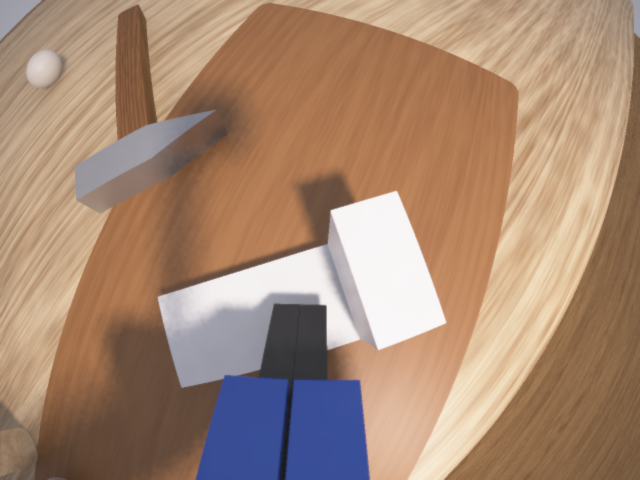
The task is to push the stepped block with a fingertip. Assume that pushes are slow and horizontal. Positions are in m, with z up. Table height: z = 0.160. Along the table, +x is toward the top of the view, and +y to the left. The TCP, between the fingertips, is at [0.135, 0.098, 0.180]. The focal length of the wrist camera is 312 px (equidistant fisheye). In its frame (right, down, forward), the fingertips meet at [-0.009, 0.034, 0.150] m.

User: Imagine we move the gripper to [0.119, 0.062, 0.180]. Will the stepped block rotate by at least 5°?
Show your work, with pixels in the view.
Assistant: The push goes from [300, 309] to [375, 340].
In the view, it goes mostly right.
The center of mass is at [321, 297].
The push's line passes below the center of mass.
Pushing right, below the center of mass, turns it counterclockwise.
Answer: Yes.
